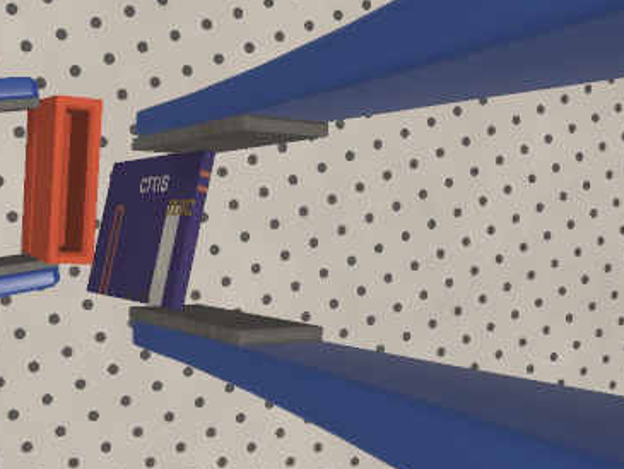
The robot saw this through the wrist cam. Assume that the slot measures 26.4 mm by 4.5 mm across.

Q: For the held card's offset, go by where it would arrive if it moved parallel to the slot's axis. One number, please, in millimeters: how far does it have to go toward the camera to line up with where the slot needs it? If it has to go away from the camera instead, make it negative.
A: +6 mm
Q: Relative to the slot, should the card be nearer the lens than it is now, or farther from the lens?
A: Nearer
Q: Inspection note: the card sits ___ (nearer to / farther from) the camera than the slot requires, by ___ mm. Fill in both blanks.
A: Farther from, 6 mm
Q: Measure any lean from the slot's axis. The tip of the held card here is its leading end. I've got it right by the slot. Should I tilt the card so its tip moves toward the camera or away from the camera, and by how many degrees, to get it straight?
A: Tip away from the camera, 4.4°
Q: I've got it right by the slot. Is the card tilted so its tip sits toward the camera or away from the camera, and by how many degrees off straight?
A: Tip toward the camera, 4.4°
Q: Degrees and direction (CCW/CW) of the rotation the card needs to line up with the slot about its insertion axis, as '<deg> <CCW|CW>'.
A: 11.4 CCW
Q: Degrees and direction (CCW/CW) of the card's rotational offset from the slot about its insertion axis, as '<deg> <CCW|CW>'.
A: 11.4 CW
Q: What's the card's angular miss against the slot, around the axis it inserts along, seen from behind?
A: 11.4 degrees clockwise
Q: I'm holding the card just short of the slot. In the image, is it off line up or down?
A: down
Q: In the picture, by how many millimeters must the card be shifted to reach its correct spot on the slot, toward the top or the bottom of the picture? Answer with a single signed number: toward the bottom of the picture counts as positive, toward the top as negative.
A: -8 mm
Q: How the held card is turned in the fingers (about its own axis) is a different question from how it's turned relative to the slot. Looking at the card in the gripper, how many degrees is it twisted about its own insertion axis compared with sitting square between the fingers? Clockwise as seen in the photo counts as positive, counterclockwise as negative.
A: 12.4°
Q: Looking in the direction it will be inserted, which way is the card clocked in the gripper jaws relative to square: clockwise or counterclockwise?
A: Clockwise
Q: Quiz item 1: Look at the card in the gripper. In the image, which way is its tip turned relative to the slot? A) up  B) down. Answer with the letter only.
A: B
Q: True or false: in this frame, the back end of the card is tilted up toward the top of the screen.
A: True
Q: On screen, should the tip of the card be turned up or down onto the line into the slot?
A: up
